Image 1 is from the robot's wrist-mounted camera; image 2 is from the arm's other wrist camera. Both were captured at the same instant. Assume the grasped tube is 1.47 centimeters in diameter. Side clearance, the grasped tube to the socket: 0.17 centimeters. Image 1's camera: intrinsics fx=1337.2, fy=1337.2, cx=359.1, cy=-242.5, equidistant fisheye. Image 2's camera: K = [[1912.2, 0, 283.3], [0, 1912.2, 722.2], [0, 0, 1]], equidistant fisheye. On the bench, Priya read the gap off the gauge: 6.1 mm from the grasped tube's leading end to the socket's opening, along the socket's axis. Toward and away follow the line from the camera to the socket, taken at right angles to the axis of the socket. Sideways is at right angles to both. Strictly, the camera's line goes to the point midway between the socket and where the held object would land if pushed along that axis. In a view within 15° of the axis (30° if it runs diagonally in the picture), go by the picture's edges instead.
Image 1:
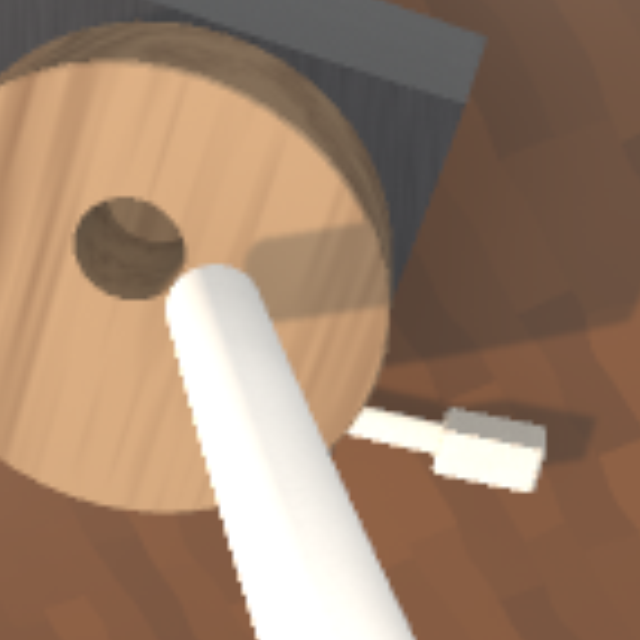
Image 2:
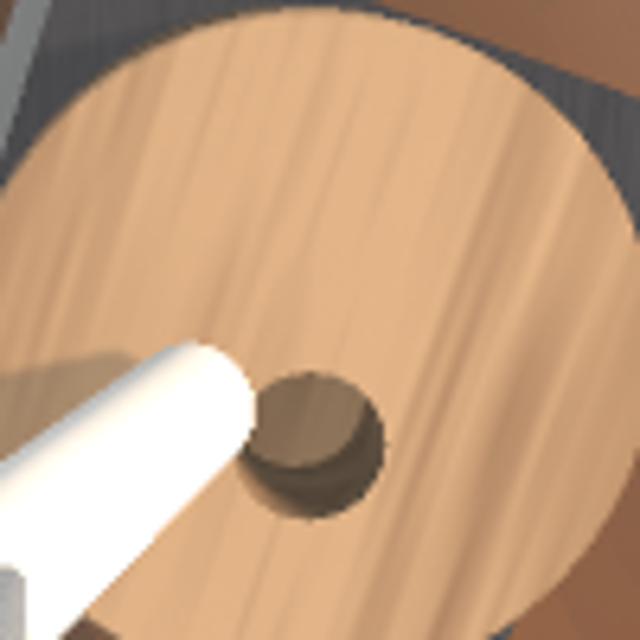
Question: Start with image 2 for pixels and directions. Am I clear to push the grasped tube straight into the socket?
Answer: No. Swing the grasped tube's back end 16 degrees to the right, pivoting on its tip. Shift the grasped tube 14.0 mm to the right and 6.6 mm toward the bottom of the picture. Then guide it straight in.
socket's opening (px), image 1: [129, 249]
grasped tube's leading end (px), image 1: [213, 306]
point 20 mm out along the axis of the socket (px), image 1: [102, 302]
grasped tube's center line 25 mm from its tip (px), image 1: [240, 383]
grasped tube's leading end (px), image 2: [190, 406]
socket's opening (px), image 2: [309, 447]
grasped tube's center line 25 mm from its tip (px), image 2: [128, 460]
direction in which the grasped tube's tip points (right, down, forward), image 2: [0.21, -0.37, 0.90]
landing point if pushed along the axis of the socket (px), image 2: [189, 394]
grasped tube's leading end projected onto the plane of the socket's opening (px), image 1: [218, 290]
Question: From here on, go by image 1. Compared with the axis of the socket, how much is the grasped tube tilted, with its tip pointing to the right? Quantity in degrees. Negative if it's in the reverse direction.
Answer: -15
